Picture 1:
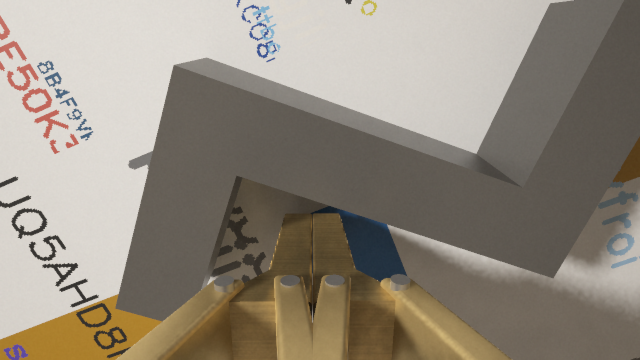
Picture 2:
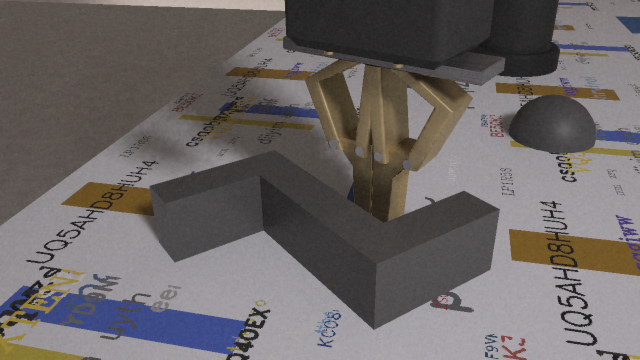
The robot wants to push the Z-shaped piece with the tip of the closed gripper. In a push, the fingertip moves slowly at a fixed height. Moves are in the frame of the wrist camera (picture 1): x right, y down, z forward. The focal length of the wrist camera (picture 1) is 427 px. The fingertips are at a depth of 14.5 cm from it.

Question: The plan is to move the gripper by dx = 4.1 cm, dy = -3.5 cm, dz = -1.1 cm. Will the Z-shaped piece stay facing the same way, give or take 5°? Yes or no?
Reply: No

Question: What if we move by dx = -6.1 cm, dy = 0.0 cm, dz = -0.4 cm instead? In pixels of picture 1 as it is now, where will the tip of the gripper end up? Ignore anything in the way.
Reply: (128, 238)

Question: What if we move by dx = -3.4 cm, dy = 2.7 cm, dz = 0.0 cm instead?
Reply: (213, 317)
